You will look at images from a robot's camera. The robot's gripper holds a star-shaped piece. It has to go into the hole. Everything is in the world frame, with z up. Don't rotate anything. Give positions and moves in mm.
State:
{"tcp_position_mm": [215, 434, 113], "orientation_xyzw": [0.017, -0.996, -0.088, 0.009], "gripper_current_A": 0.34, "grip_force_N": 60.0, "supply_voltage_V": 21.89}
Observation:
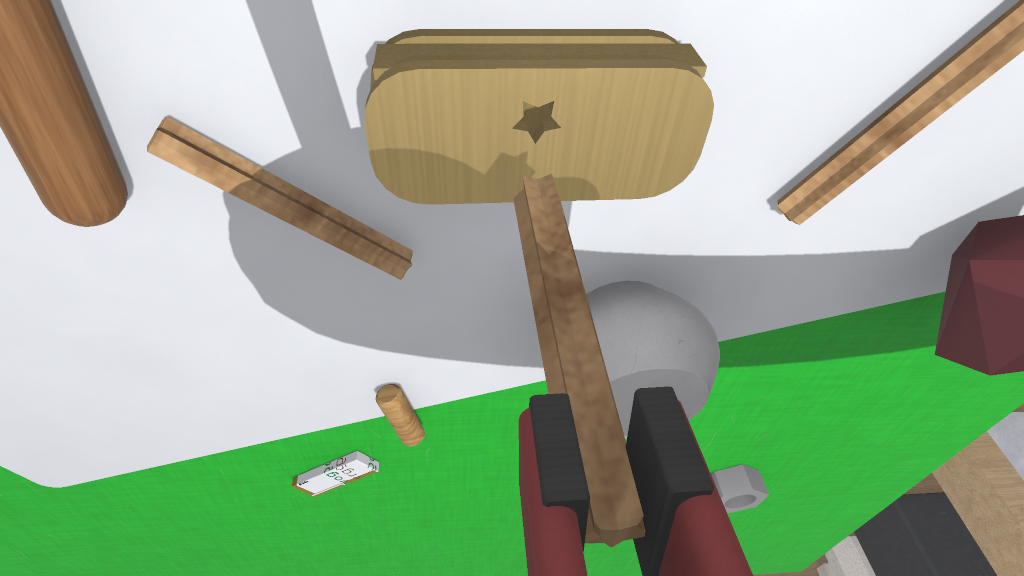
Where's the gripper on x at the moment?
215

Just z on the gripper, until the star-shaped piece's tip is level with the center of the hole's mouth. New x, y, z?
[215, 434, 95]
